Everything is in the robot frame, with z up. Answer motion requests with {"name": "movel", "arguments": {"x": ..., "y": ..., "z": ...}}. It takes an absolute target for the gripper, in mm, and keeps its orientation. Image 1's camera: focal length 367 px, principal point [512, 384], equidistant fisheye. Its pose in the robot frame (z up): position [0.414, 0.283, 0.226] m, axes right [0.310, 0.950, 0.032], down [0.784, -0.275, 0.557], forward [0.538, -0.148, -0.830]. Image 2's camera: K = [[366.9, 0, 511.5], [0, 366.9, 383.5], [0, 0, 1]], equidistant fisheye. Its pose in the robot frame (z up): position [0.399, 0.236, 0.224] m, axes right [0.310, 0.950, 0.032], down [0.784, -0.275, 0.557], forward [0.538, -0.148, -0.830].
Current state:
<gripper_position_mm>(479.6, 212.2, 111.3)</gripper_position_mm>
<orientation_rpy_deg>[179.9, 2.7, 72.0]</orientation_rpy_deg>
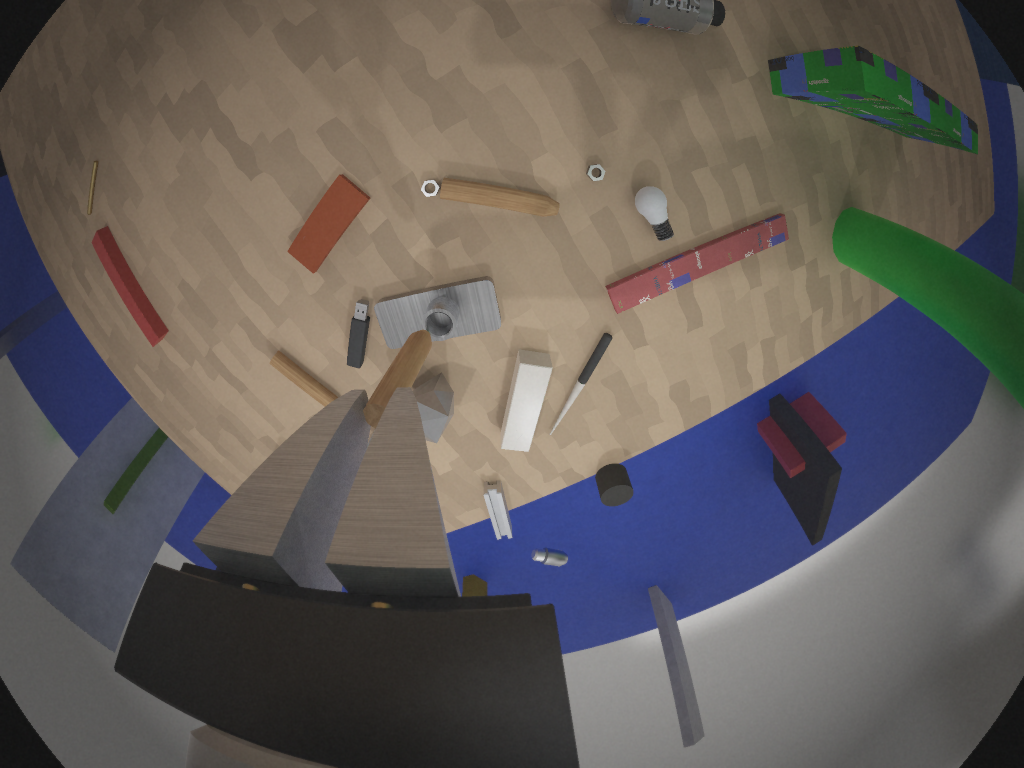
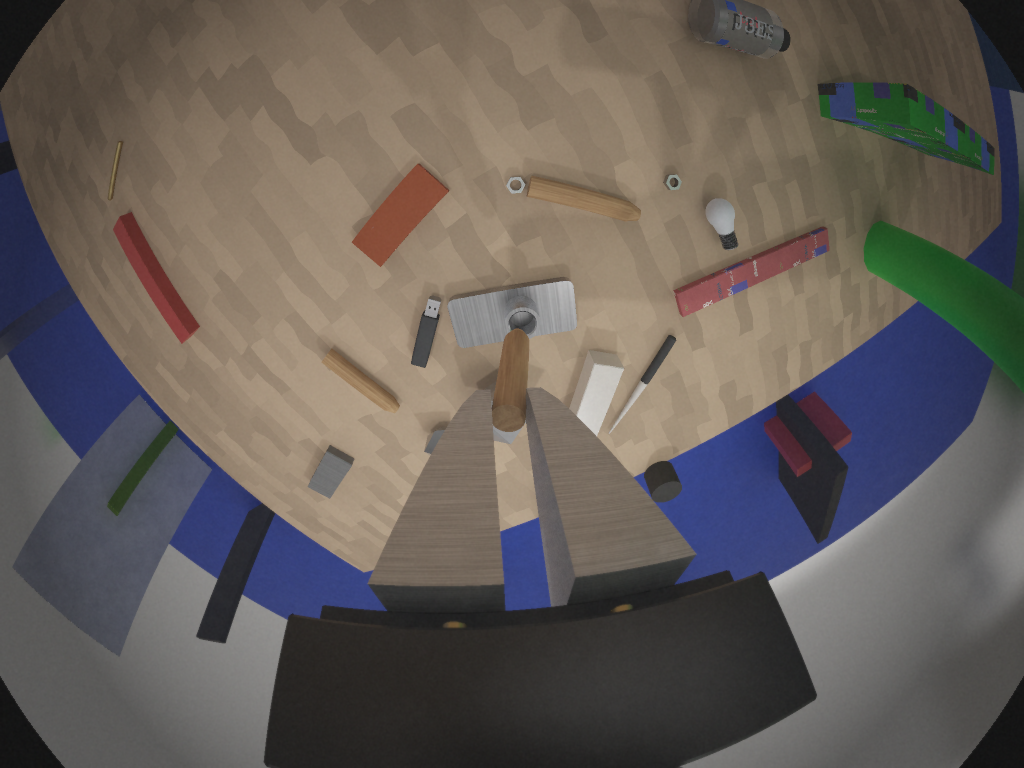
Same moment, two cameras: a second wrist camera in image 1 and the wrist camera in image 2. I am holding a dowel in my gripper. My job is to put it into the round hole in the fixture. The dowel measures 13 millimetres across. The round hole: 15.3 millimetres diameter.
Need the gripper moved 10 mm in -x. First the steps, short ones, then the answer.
Now at (479.6, 212.2, 111.3)
Move by (-10.0, 0.0, 0.0)
x: 479.6 - 10.0 = 469.6
y: 212.2 + 0.0 = 212.2
z: 111.3 + 0.0 = 111.3
Final answer: {"name": "movel", "arguments": {"x": 469.6, "y": 212.2, "z": 111.3}}

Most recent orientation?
[179.9, 2.7, 72.0]
